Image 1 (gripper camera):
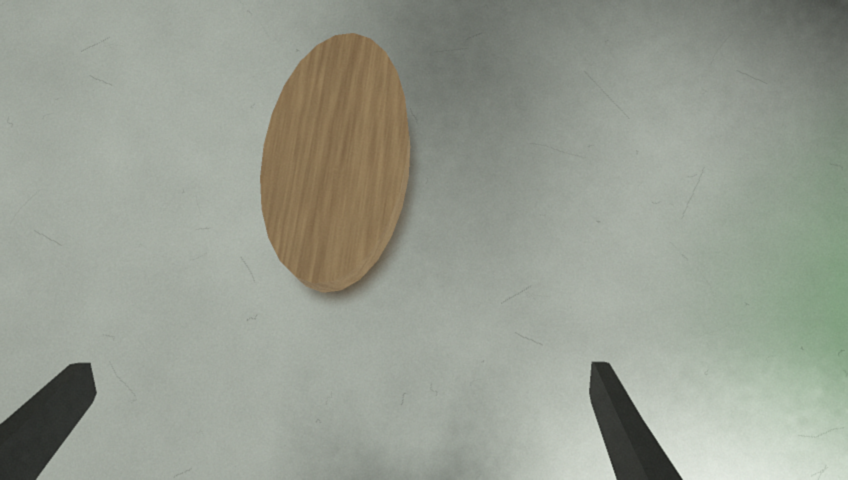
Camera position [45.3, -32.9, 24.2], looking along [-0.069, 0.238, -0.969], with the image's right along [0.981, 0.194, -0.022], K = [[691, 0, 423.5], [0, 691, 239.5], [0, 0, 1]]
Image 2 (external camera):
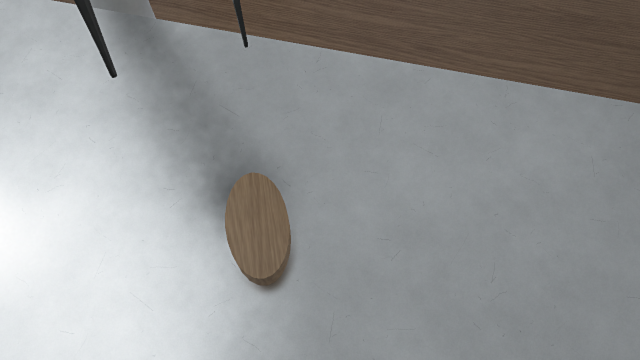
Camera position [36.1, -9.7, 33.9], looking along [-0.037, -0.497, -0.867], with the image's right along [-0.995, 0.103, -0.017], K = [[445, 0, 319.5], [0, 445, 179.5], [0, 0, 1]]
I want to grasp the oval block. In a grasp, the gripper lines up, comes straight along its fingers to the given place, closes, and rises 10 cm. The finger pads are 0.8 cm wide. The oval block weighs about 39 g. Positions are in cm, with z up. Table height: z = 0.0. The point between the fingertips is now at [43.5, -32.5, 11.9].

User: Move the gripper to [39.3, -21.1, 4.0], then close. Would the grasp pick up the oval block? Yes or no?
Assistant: No

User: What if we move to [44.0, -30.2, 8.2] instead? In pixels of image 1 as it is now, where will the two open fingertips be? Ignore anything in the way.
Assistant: [220, 290] and [591, 289]

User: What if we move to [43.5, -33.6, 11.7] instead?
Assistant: [79, 439] and [579, 439]
